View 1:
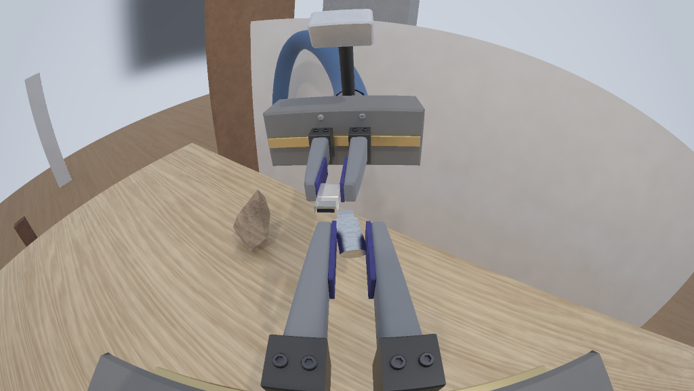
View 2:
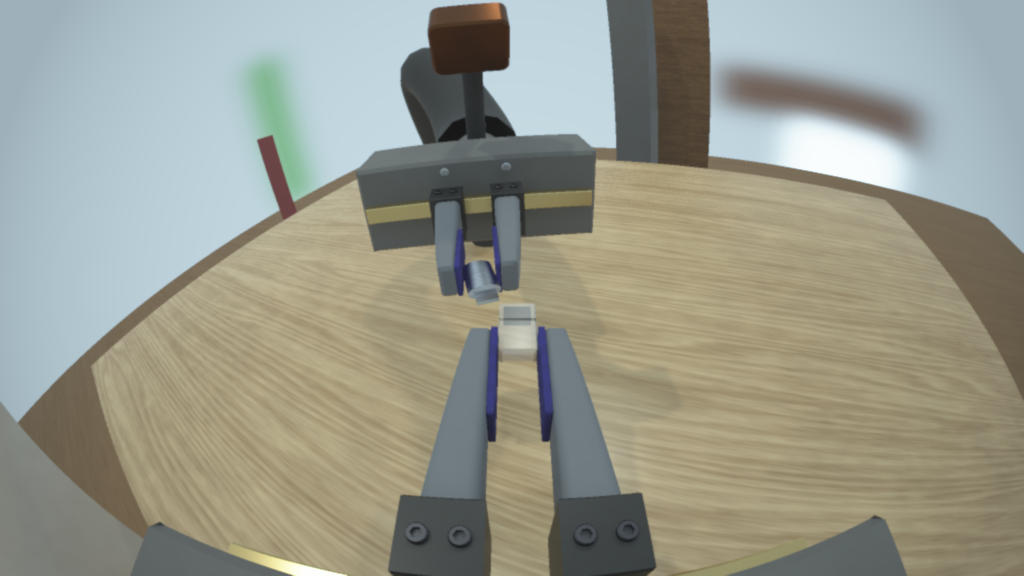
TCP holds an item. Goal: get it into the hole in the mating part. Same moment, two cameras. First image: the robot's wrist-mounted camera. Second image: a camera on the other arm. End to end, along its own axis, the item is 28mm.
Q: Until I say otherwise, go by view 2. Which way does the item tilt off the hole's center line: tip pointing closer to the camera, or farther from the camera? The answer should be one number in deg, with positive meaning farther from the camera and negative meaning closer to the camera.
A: -6

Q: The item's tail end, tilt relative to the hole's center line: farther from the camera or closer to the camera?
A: Farther

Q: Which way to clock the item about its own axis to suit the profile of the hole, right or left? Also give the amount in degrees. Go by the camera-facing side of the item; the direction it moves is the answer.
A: Right, 6 degrees

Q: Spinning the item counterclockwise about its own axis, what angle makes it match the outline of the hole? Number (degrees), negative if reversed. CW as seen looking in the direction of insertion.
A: +6

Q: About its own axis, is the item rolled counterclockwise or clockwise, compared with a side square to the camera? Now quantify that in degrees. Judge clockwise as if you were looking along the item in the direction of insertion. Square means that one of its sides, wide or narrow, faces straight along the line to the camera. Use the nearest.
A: Counterclockwise, 8 degrees

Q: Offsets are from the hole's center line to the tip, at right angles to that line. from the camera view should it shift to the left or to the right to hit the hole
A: to the right

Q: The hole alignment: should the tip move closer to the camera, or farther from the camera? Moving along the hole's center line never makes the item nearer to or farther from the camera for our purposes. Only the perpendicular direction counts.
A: Farther

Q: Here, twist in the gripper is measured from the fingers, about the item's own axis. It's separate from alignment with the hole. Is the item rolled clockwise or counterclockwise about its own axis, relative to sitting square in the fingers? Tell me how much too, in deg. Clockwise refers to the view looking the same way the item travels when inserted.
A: Clockwise, 3 degrees
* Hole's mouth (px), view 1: (325, 210)
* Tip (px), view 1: (344, 210)
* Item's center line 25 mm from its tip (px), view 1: (352, 248)
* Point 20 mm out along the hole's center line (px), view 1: (319, 236)
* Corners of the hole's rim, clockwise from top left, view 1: (316, 208), (334, 208), (334, 212), (317, 212)
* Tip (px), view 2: (488, 301)
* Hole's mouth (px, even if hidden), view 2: (517, 309)
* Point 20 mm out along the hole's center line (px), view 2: (516, 278)
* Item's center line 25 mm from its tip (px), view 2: (477, 270)
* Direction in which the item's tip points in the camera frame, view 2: [0.23, 0.48, -0.85]
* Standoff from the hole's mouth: 2 mm
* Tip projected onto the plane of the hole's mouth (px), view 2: (487, 305)
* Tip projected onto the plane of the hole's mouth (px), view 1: (344, 208)

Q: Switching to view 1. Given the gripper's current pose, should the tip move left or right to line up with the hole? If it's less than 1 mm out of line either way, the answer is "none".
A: Left

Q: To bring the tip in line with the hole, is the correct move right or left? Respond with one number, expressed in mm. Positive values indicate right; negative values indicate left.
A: -10
